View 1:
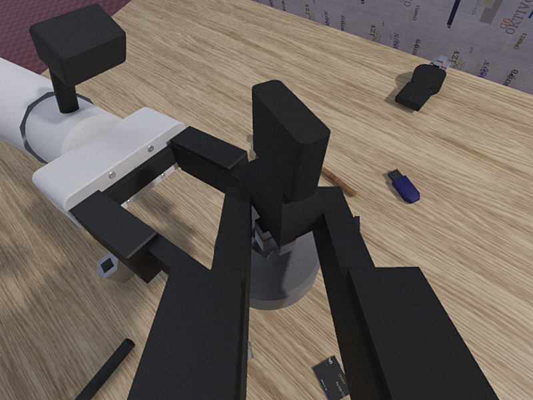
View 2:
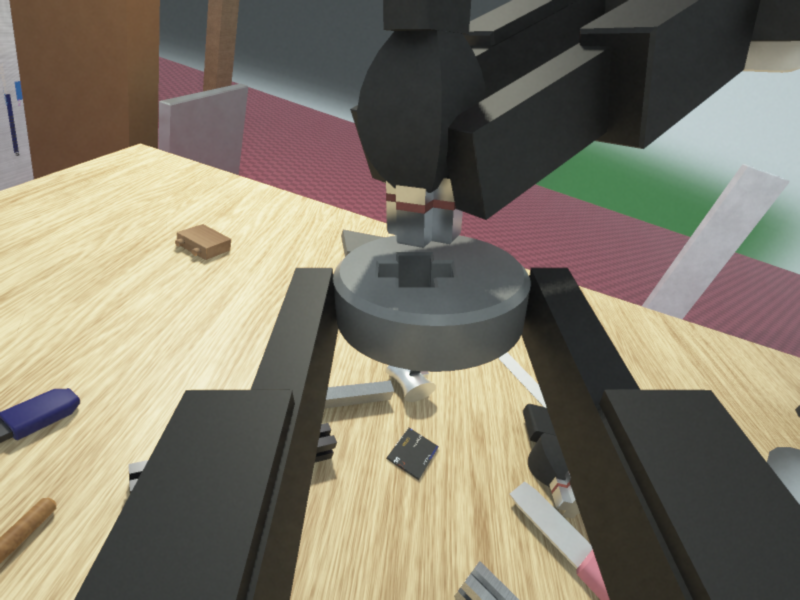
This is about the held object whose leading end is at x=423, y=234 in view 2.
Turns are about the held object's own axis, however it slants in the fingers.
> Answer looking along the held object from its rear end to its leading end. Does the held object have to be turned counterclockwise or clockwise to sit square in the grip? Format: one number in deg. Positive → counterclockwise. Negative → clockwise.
-27
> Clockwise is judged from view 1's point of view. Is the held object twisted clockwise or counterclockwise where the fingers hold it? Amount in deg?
Counterclockwise, 27°
